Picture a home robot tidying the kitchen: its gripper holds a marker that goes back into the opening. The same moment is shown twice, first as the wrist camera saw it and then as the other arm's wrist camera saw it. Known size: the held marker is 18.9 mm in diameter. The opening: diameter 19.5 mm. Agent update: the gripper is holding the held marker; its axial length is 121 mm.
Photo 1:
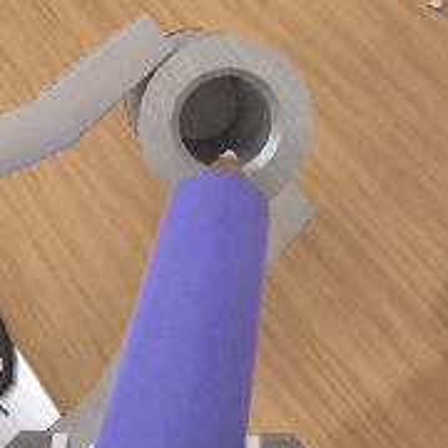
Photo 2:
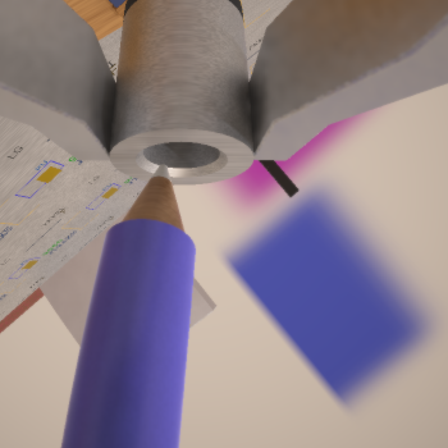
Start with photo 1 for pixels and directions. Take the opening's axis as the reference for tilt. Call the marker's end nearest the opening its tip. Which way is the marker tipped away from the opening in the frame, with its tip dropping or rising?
rising
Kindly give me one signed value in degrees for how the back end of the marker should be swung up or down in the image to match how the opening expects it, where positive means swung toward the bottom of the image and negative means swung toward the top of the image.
-18°
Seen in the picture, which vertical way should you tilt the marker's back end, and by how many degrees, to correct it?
Up, 18°
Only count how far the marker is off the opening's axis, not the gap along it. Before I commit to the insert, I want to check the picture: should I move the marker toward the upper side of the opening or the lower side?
Move it toward the upper side in the picture.
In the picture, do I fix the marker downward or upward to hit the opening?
Fix it upward in the picture.
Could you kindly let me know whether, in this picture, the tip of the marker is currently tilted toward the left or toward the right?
The tip is tilted toward the right.
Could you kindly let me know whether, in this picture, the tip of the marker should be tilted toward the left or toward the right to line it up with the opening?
The tip should be tilted toward the left.
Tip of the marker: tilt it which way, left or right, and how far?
15° to the left
